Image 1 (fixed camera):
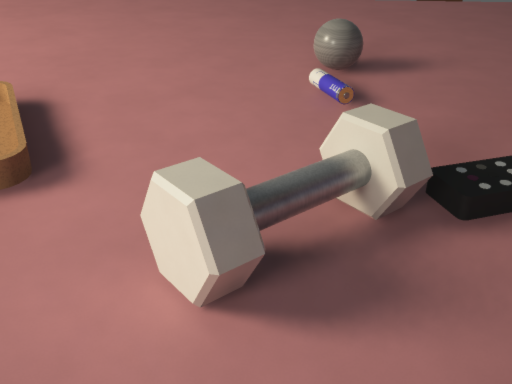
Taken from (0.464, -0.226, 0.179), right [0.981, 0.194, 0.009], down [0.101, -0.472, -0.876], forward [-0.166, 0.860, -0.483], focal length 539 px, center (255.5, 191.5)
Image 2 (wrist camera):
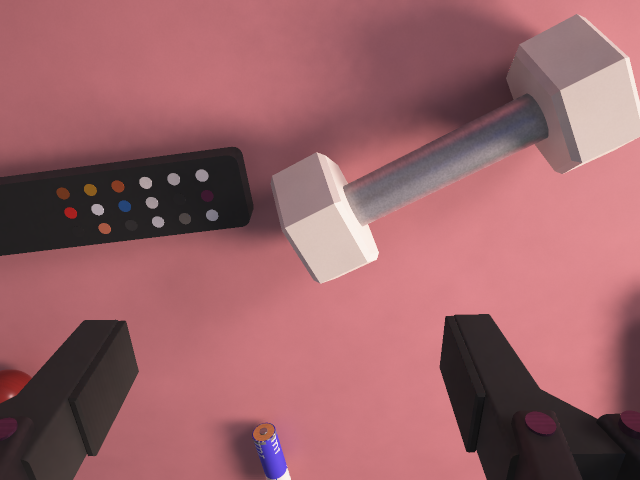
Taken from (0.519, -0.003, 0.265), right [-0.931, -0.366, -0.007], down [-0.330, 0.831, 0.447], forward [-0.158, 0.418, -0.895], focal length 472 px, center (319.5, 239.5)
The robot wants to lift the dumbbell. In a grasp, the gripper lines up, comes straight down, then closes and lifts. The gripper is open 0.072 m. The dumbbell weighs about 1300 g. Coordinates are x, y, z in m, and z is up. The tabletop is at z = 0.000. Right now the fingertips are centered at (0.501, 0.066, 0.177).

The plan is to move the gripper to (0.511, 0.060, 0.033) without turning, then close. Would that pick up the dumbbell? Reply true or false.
false
